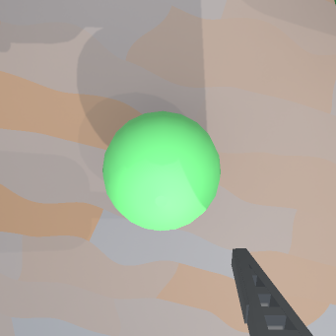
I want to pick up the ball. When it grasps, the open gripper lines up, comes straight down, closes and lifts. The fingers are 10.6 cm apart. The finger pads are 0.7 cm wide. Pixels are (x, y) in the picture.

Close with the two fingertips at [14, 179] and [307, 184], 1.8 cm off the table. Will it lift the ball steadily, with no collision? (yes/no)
yes
